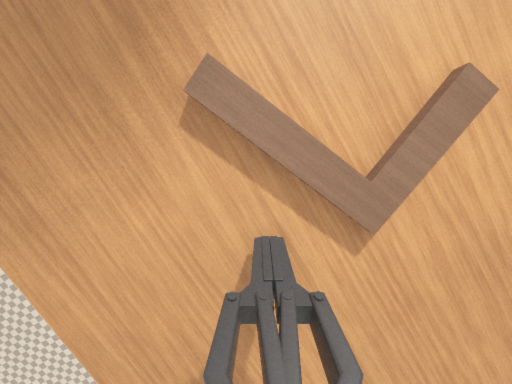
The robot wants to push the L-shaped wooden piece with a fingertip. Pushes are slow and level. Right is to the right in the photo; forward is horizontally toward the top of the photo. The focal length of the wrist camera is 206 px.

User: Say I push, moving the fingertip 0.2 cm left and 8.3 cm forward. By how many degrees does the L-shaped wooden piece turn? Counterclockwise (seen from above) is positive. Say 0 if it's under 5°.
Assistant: -17
